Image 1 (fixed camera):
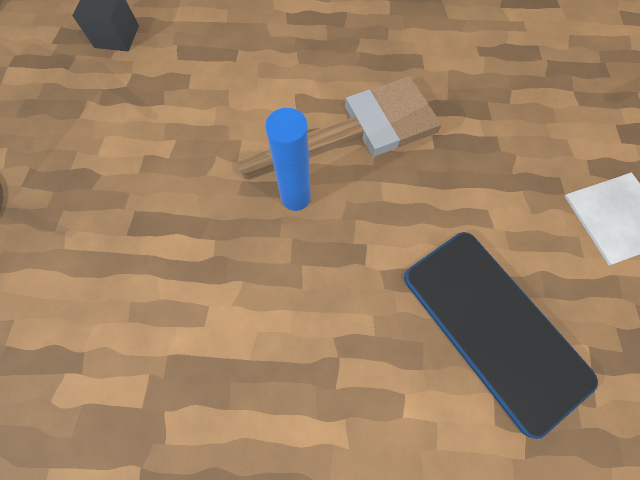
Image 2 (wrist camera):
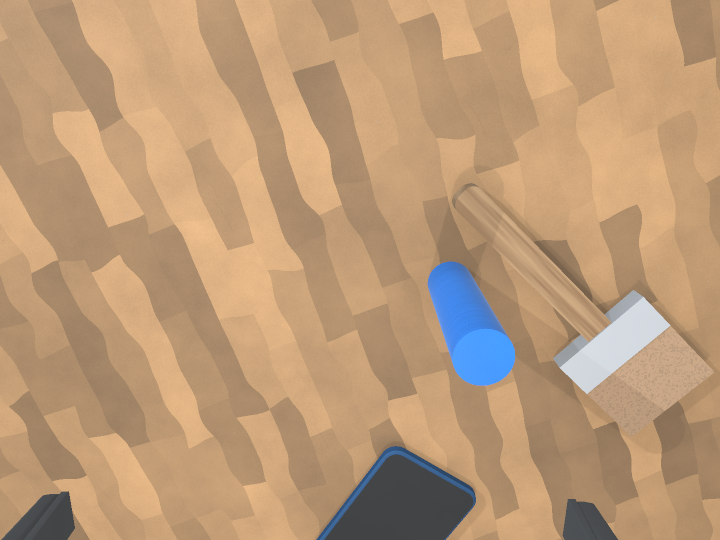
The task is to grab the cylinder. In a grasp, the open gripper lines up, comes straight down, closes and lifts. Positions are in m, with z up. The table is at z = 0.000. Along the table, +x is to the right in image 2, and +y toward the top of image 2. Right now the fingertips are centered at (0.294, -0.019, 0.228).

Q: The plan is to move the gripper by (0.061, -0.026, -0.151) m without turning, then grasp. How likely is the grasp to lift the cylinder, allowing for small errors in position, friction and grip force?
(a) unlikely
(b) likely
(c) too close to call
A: b
